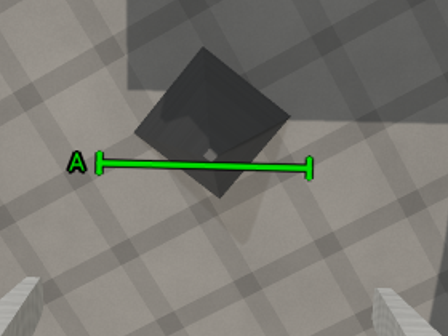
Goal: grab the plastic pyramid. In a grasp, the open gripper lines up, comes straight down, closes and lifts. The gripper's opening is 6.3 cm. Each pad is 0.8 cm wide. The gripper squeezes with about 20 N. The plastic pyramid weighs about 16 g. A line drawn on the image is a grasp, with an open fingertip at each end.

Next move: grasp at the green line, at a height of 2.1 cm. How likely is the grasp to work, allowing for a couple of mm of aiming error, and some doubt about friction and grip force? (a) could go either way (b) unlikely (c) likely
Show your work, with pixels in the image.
Open fingertips: [99, 163] and [309, 168]
Way in: clear.
The fingers overlap it by 1.2 cm from their tips.
They meet a corner or a slope.
That's too steep for friction to hold.
Answer: b
